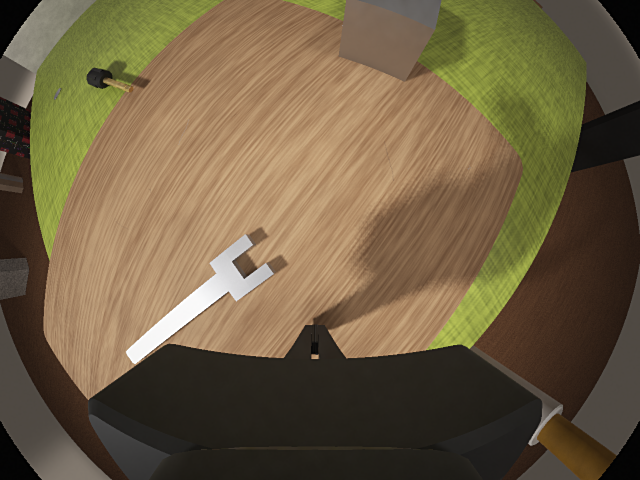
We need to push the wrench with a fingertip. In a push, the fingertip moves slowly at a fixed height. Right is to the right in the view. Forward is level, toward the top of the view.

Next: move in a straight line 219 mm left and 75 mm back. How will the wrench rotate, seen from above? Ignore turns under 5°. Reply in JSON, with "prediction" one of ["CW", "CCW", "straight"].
{"prediction": "straight"}
